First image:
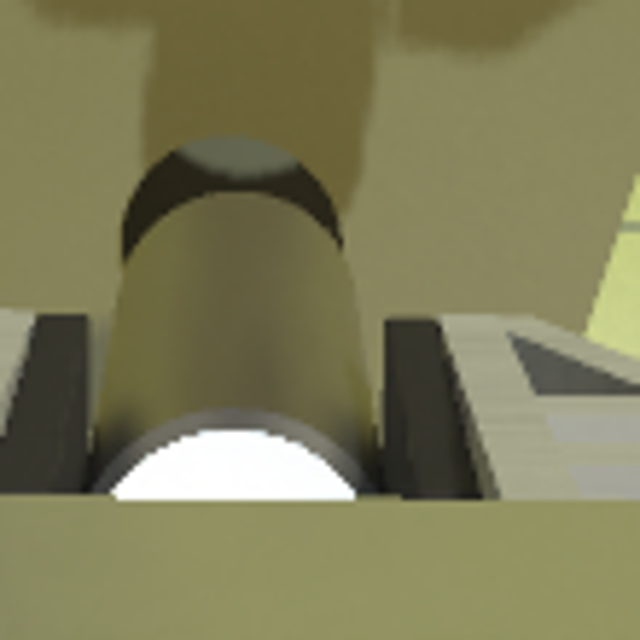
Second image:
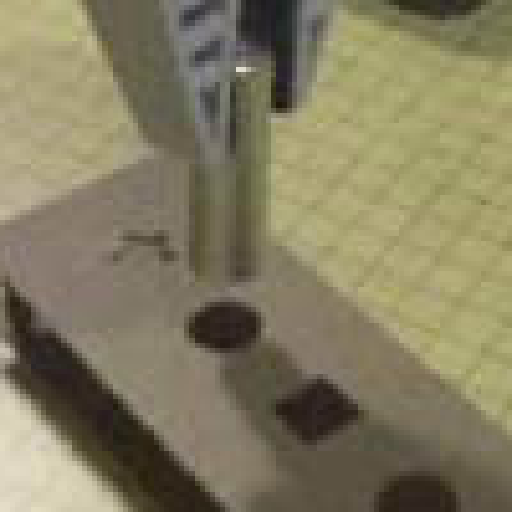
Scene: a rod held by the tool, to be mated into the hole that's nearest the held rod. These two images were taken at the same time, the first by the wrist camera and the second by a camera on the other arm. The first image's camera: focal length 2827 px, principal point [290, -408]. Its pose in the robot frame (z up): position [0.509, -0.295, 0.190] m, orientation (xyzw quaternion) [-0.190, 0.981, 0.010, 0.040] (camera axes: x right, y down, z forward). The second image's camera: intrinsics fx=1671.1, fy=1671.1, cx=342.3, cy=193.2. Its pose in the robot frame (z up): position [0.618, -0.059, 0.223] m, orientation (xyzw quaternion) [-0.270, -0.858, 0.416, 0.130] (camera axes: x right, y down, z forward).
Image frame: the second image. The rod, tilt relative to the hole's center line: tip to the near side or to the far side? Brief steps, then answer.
If it were straight, the rod would be seen about 49° from end-on
It's seen about 54° from end-on
Its rear end leans 54 - 49 = 5° to the far side, so its tip points to the near side
So: near side
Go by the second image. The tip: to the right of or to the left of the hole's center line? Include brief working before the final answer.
Tip at [228, 264], hole at [225, 326]
Gap along the axis ≈ 13.4 mm
Pushed straight in, it lands at [231, 320]
Its miss has a component of 6.9 px right
Scale that way ≈ 5.6 px/mm
Offset = 6.9 / 5.6 = 1.2 mm
So: right
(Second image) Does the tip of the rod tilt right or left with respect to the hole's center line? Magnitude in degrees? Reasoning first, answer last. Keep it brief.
Tip at [228, 264]
20 mm back along its center line: [229, 167]
If it were straight, that would be at [223, 173]
The difference has a component of 7.2 px right
At about 5.99 px/mm, that's 7.2 / 5.99 = 1.2 mm
Its rear end leans asin(1.2 / 20) = 3° that way, so its tip points left
So: left, 3°
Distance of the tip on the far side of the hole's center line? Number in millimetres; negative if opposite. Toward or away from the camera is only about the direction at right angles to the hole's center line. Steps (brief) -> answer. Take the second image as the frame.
The second image: tip at [228, 264], hole at [225, 326]
The first image: tip at [237, 308], hole at [230, 248]
Let g be the gap along the axis, d the offset away from the second image's camera, and s the offset to the right in the second image
s ≈ 1.2 mm
In the second image it looks 10.7 mm out along the axis: 0.73 g + 0.68 d = 10.7
In the first image it looks 2.8 mm out along the axis: 0.25 g - 0.86 d + 0.45 s = 2.8
Solving: g = 13.5 mm, d = 1.3 mm
So: +1.3
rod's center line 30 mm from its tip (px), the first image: [234, 478]
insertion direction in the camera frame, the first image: [0.08, 0.00, 1.00]
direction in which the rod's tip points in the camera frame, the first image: [-0.02, 0.00, 1.00]
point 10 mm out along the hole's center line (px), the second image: [222, 284]
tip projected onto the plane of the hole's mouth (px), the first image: [259, 251]
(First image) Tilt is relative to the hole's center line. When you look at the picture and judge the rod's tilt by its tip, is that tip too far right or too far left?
The tip is too far left.
